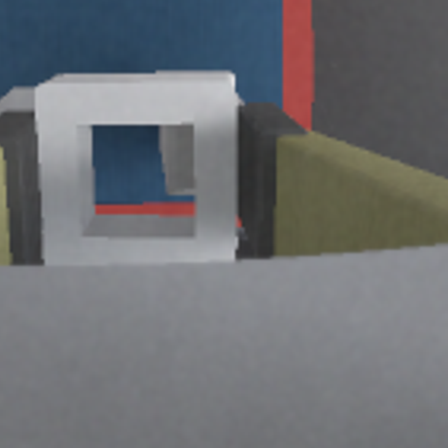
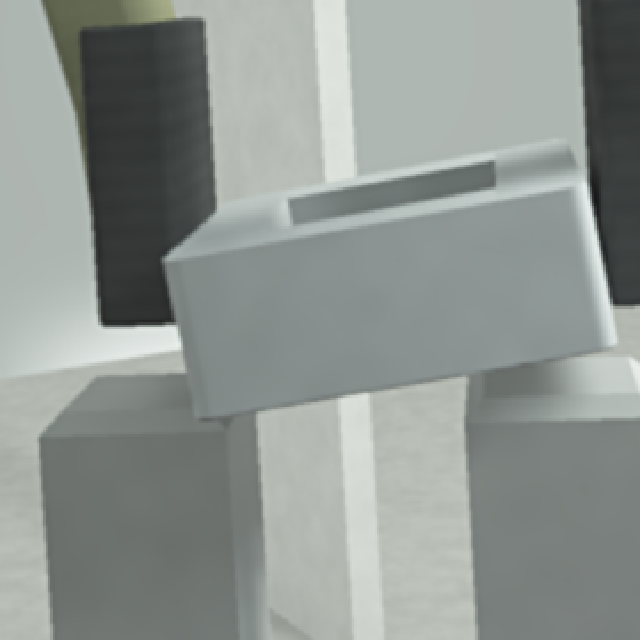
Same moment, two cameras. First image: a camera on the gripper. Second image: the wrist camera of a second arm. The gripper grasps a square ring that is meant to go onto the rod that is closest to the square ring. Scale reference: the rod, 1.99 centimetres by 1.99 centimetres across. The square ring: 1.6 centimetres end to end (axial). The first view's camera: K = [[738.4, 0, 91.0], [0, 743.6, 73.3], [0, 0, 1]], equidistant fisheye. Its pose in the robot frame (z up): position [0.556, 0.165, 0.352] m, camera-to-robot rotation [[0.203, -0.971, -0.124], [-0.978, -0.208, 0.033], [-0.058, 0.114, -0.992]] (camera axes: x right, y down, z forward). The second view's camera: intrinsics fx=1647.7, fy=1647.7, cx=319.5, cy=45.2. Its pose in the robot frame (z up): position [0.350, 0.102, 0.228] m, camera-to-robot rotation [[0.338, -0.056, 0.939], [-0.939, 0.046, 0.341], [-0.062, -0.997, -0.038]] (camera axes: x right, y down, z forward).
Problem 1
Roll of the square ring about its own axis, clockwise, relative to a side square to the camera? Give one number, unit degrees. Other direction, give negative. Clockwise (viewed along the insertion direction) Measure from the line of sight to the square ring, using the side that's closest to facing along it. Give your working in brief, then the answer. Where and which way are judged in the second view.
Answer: Across its leading end, its midline runs from (225, 371) to (603, 304)
Square to the camera, that would run from (223, 375) to (601, 301)
So it's rolled about 5° clockwise
Final answer: 5
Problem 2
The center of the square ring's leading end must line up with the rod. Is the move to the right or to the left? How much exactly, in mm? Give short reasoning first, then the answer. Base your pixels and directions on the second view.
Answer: Leading end at (412, 338), rod at (558, 376)
Gap along the axis ≈ 4.7 mm
Pushed straight on, it lands at (415, 382)
Its miss has a component of 143.5 px to the left
Scale that way ≈ 9.38 px/mm
Offset = 143.5 / 9.38 = 15.3 mm
Final answer: Right, 15.3 mm
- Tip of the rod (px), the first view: (210, 155)
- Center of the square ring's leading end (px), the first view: (145, 163)
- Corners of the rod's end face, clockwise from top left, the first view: (175, 122), (244, 120), (243, 187), (176, 189)
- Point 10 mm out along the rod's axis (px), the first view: (214, 165)
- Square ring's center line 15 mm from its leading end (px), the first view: (136, 181)
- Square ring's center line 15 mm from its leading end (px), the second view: (385, 201)
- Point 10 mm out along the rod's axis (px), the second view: (553, 283)
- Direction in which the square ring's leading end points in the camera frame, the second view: [0.20, 0.98, 0.03]
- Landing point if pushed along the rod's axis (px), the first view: (144, 159)
